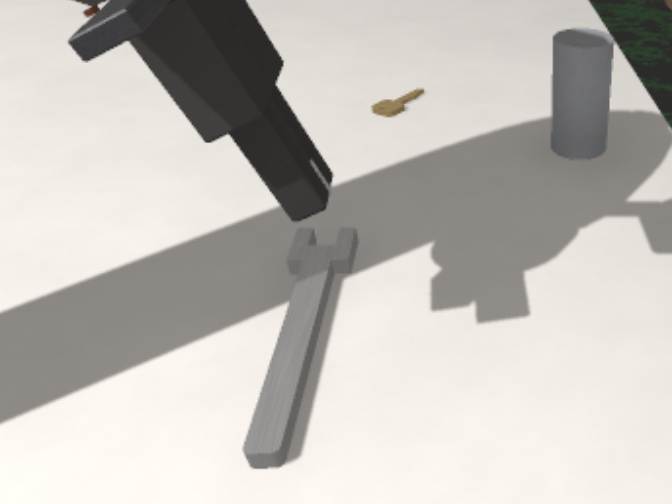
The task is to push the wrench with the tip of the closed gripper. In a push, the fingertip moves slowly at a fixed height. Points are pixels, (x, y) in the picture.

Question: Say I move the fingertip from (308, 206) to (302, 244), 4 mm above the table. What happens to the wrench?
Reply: It slides along with almost no turn.
